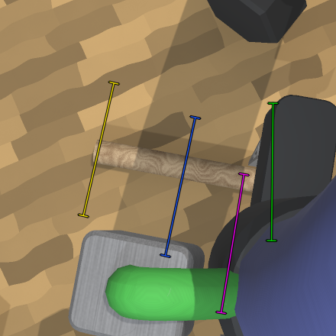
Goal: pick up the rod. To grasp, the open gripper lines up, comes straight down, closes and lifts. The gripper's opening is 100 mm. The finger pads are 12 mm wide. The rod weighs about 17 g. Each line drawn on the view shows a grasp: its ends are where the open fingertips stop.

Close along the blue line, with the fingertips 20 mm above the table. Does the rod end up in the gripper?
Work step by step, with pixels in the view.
Open fingertips: [165, 255] and [195, 117]
Way in: clear.
Between the pads: nothing. They close 3 mm short of it.
Answer: No
